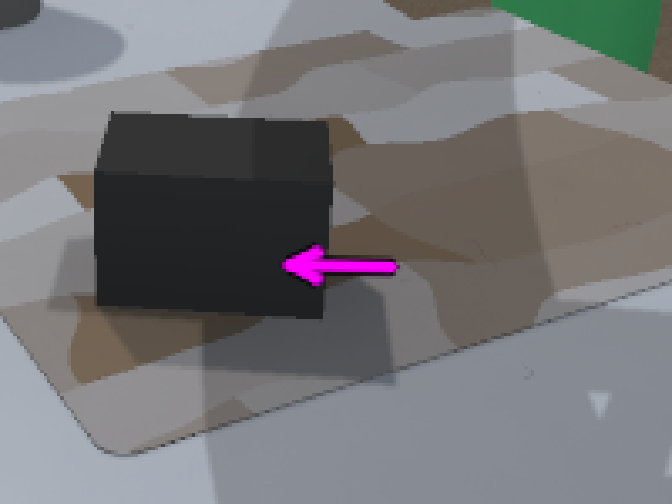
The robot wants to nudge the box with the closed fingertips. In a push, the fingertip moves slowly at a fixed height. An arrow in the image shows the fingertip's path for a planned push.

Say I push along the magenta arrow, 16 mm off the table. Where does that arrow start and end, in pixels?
From [392, 267] to [290, 264]

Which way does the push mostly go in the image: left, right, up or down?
left

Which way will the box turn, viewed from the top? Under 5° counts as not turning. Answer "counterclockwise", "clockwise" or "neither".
clockwise
